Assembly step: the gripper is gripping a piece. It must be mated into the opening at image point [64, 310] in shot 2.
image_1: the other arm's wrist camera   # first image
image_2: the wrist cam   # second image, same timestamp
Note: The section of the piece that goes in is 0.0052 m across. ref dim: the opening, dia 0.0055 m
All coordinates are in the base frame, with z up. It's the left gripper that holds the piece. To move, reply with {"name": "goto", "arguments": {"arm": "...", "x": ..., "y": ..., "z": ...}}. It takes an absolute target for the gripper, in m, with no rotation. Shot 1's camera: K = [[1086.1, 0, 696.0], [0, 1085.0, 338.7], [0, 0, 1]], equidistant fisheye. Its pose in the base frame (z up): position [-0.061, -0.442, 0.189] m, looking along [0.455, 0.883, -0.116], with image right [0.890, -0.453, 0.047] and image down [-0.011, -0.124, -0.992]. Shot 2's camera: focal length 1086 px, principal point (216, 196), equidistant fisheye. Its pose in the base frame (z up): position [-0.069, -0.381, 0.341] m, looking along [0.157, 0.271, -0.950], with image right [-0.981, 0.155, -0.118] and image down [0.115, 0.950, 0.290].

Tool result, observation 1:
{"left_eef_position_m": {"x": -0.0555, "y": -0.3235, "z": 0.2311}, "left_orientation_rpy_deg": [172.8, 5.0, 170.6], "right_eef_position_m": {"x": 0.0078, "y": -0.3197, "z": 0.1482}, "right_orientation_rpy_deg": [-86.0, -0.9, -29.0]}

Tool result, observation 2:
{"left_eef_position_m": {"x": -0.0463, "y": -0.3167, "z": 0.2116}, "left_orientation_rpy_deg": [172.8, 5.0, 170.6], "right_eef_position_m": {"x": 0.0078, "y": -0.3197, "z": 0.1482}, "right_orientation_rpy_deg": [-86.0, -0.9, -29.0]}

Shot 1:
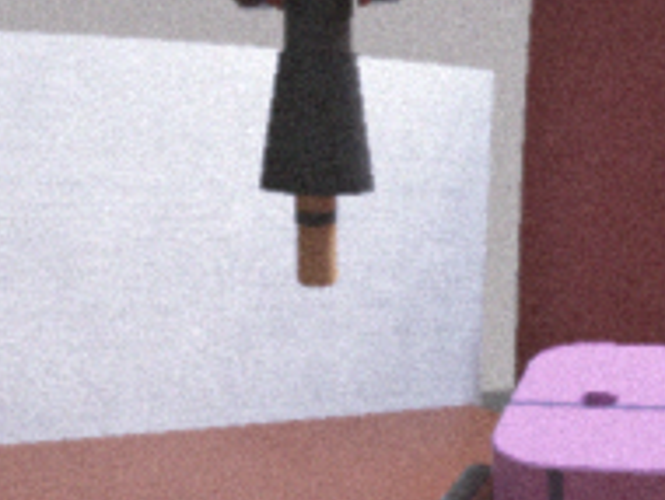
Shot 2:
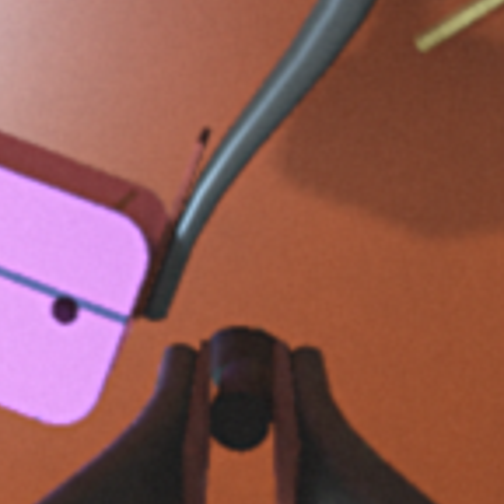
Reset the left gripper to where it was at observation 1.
{"name": "goto", "arguments": {"arm": "left", "x": -0.0555, "y": -0.3235, "z": 0.2311}}
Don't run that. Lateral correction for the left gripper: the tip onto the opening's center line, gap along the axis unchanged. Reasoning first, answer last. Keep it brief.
Now at {"x": -0.0463, "y": -0.3167, "z": 0.2116}
Move by {"x": 0.0340, "y": -0.0063, "z": 0.0029}
x: -0.0463 + 0.0340 = -0.0123
y: -0.3167 - 0.0063 = -0.3230
z: 0.2116 + 0.0029 = 0.2145
=> {"name": "goto", "arguments": {"arm": "left", "x": -0.0123, "y": -0.3230, "z": 0.2145}}
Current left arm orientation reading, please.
[172.8, 5.0, 170.6]
